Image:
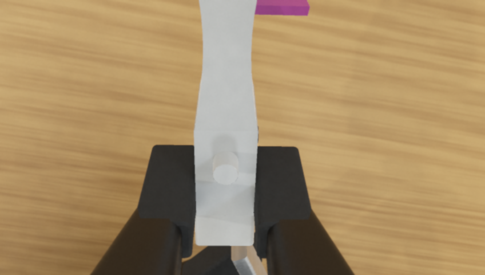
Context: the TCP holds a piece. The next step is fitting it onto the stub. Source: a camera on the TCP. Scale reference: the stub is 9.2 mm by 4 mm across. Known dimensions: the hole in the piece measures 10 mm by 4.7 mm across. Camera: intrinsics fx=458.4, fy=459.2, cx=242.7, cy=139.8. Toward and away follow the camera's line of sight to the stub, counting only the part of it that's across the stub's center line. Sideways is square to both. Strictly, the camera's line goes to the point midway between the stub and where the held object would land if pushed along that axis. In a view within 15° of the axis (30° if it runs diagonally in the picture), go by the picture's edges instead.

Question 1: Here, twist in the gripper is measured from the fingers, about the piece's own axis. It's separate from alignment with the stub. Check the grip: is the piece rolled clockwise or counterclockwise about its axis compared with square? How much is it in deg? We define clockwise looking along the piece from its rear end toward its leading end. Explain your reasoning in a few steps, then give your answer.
Across its leading end, its midline runs from [197, 218] to [251, 218]
Square in the fingers, that would run from [197, 218] to [251, 218]
So it's rolled about 0°
=> 0 deg
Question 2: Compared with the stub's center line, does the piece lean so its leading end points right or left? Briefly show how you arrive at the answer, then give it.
Leading end at [224, 218]
50 mm back along its center line: [227, 4]
If it were straight, that would be at [122, 21]
The difference has a component of 99.4 px right
At about 5.66 px/mm, that's 99.4 / 5.66 = 17.6 mm
Its rear end leans asin(17.6 / 50) = 21° that way, so its leading end points left
=> Left
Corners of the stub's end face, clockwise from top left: [231, 233], [246, 229], [247, 257], [231, 261]
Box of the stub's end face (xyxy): [231, 229, 247, 261]
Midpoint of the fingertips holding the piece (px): [225, 161]
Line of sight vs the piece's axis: 47 deg
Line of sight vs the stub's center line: 47 deg
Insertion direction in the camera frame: [0.34, 0.78, 0.52]
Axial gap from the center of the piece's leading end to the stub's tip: 9.6 mm
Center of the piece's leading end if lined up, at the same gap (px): [224, 218]
